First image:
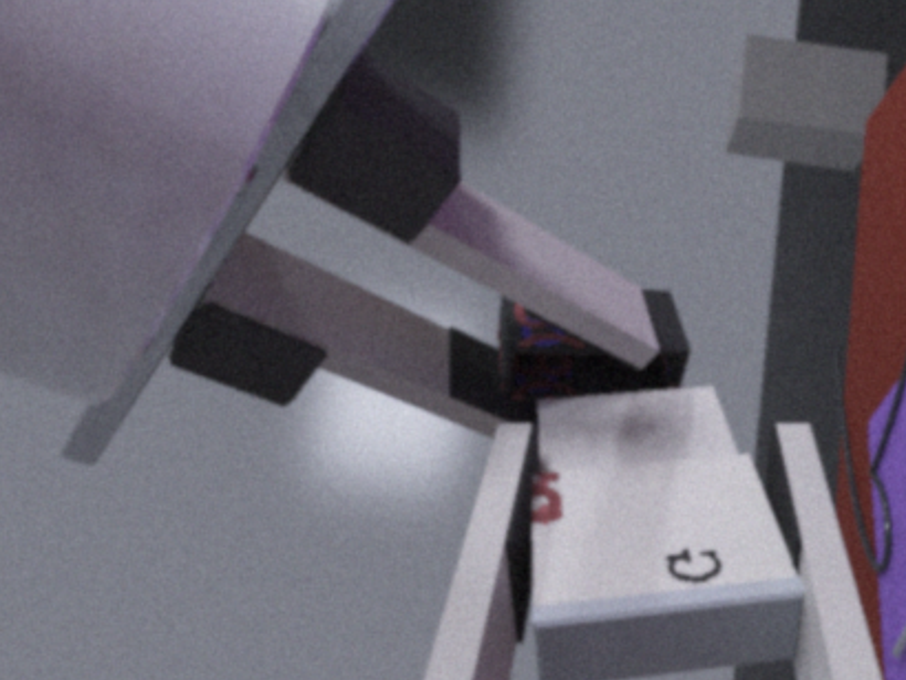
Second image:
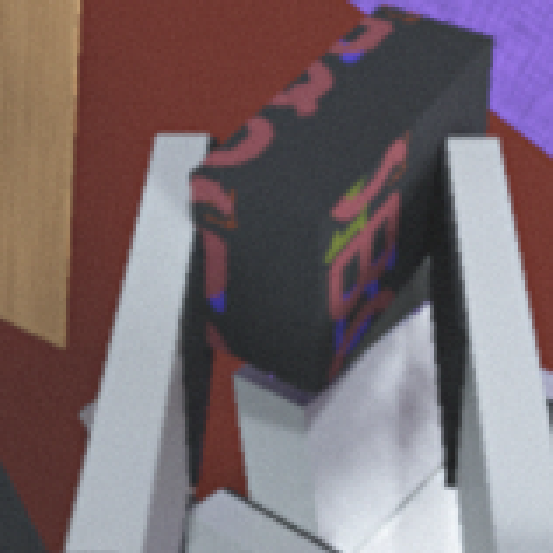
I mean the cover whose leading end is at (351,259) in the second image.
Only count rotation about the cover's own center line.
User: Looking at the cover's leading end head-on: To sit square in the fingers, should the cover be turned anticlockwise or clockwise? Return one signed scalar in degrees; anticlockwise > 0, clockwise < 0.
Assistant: -30
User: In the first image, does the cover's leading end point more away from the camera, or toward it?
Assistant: Toward
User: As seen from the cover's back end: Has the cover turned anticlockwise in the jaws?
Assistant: No
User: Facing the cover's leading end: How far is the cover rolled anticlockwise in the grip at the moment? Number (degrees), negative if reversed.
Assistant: 30
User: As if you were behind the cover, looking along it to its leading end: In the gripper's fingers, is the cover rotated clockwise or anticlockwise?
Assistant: Clockwise
